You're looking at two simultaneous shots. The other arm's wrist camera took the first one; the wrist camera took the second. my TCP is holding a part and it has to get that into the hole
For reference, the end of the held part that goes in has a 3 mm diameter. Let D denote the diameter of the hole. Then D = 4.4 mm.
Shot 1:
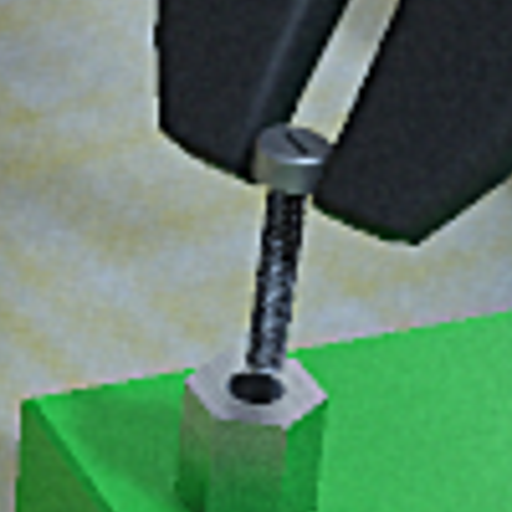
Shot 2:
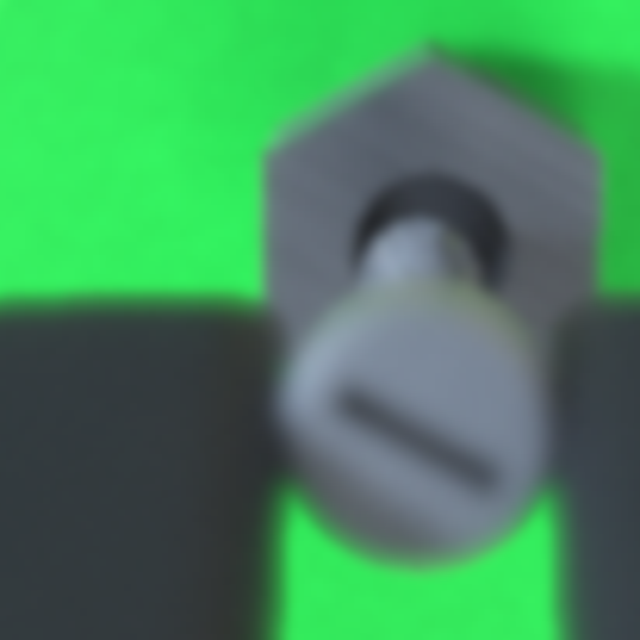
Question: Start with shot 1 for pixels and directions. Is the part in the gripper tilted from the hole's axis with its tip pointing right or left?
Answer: left
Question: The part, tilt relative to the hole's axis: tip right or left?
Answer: left
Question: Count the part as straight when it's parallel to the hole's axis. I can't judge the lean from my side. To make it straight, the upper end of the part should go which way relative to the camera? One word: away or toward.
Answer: toward
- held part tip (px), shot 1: (264, 365)
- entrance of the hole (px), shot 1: (255, 387)
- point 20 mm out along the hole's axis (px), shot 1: (278, 153)
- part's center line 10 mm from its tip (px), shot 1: (280, 245)
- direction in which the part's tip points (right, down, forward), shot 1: [-0.07, 0.91, 0.40]
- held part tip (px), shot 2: (419, 275)
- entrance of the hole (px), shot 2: (431, 252)
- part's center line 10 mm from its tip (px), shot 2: (419, 354)
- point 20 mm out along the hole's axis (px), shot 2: (435, 367)
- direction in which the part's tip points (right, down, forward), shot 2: [-0.01, -0.25, 0.97]
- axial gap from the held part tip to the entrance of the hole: 2 mm
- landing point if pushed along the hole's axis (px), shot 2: (419, 266)
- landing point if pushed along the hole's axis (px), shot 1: (262, 387)
